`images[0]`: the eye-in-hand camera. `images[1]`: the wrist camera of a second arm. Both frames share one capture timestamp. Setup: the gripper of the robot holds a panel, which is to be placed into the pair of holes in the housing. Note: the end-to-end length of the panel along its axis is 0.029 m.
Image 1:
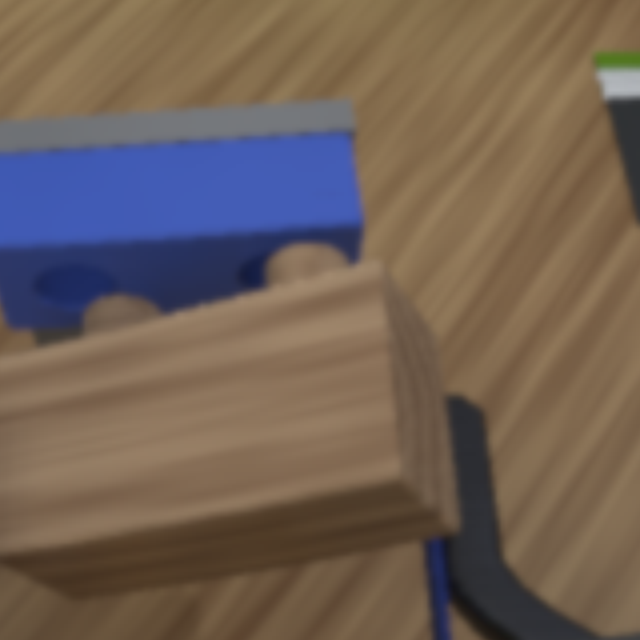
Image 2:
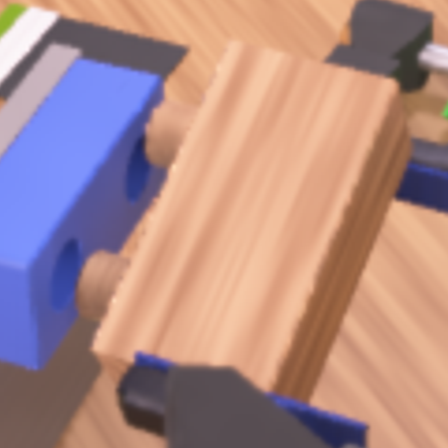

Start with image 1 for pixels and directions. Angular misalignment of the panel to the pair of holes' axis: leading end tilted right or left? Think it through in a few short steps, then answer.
Leading end at (212, 287)
20 mm back along its center line: (215, 461)
If it were straight, that would be at (226, 461)
The difference has a component of 11.3 px left
At about 10.27 px/mm, that's 11.3 / 10.27 = 1.1 mm
Its tail end leans asin(1.1 / 20) = 3° that way, so its leading end points right
Final answer: right

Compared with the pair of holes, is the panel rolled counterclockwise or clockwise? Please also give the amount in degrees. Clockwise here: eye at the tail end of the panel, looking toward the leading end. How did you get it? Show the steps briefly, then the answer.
Across its leading end, its midline runs from (91, 319) to (342, 251)
Matched to the pair of holes, that would run from (71, 289) to (353, 283)
So it's rolled about 25° counterclockwise
Final answer: counterclockwise, 25°

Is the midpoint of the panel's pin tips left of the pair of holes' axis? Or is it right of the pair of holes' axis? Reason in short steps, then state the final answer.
Leading end at (212, 287), pair of holes at (177, 281)
Gap along the axis ≈ 0.9 mm
Pushed straight in, it lands at (211, 280)
Its miss has a component of 34.6 px right
Scale that way ≈ 9.45 px/mm
Offset = 34.6 / 9.45 = 3.7 mm
Final answer: right

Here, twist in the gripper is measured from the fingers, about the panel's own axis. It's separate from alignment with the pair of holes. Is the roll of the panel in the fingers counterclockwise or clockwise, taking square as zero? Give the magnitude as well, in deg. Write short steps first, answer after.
Across its leading end, its midline runs from (91, 319) to (342, 251)
Square in the fingers, that would run from (71, 289) to (353, 283)
So it's rolled about 25° counterclockwise
Final answer: counterclockwise, 25°

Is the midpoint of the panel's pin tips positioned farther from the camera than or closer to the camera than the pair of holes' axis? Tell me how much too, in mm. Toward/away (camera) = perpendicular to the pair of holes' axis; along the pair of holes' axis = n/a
farther, 0.3 mm

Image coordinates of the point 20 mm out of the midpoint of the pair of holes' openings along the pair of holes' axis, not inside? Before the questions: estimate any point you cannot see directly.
(188, 454)

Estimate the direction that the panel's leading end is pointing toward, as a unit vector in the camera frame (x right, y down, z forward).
[-0.05, -0.76, 0.65]

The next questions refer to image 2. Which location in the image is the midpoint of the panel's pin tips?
(123, 205)

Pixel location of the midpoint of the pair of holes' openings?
(104, 220)

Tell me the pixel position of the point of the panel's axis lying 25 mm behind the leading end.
(310, 259)

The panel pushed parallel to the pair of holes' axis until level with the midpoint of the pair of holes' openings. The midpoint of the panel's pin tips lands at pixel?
(116, 203)
